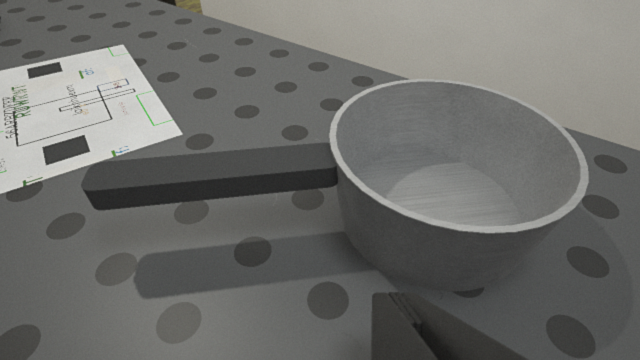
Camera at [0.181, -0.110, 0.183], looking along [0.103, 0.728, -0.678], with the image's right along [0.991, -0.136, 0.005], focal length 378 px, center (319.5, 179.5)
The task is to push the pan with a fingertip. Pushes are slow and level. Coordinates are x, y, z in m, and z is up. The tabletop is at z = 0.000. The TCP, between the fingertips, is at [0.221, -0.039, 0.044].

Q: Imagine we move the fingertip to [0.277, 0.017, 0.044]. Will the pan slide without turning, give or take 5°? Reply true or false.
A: false

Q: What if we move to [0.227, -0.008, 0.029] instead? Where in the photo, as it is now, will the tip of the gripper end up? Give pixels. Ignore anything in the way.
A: [383, 262]

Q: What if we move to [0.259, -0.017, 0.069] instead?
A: [477, 215]
